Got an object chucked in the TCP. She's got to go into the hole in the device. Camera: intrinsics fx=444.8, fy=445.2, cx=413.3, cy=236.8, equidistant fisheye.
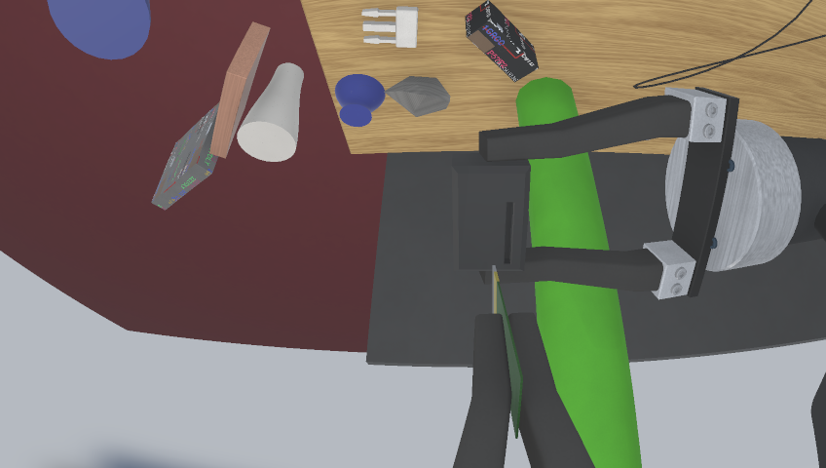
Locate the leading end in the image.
(493, 293)

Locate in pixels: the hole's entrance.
(508, 234)

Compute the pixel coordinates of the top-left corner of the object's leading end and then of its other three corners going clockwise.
(492, 265), (495, 265), (495, 319), (492, 320)

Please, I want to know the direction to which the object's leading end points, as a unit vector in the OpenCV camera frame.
[0.03, -0.42, 0.91]

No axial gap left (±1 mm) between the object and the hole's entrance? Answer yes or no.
No

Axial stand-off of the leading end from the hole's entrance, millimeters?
9.5 mm

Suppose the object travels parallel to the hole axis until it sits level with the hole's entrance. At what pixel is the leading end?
(492, 278)

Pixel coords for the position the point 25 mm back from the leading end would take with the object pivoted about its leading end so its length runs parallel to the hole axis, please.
(497, 342)

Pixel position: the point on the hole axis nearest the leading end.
(511, 248)

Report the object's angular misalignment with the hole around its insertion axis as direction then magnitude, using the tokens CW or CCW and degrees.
CCW 2.4

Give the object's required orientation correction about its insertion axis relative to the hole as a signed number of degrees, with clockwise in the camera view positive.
2.4°

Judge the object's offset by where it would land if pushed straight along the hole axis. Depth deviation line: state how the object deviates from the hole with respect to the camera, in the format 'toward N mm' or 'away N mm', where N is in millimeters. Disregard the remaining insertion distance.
away 16.1 mm

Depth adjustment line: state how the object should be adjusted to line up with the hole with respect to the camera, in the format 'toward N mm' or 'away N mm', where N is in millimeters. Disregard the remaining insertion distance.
toward 16.1 mm

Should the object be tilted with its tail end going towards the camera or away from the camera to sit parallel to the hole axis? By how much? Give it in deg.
1.2° away

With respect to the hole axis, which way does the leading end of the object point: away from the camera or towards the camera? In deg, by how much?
1.2° away

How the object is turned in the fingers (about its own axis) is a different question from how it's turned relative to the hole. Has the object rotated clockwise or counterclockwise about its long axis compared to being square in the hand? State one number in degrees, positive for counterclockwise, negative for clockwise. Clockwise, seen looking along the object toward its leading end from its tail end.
2.3

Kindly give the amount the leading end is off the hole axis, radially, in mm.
17.8
